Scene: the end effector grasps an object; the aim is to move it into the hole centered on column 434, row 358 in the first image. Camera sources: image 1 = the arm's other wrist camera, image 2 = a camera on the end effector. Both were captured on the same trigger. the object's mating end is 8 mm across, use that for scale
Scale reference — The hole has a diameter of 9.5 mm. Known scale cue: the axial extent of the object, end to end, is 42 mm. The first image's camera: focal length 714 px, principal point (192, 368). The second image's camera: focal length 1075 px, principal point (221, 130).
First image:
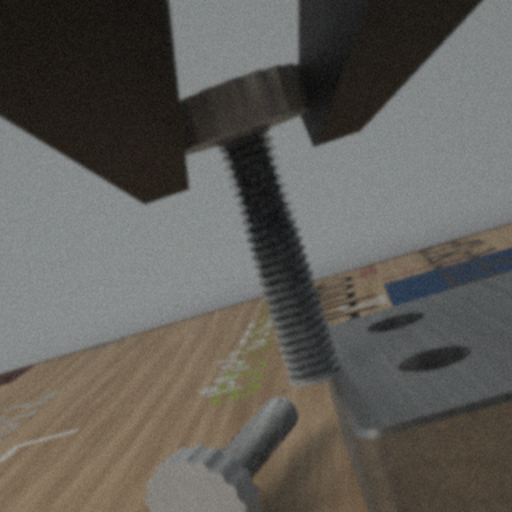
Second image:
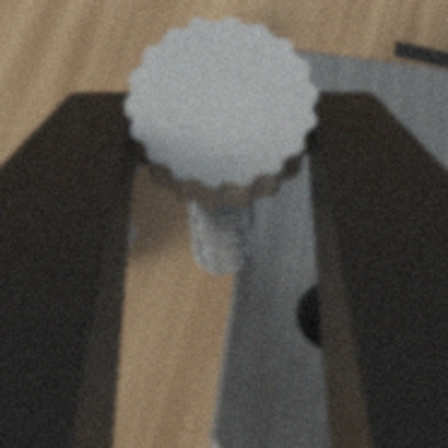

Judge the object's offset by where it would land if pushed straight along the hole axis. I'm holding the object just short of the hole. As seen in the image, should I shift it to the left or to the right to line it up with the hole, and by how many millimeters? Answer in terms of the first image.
To the right, 16.3 mm
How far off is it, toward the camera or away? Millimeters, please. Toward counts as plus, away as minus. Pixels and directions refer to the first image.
-5.6 mm
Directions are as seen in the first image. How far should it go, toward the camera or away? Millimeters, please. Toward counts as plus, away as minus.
+5.6 mm
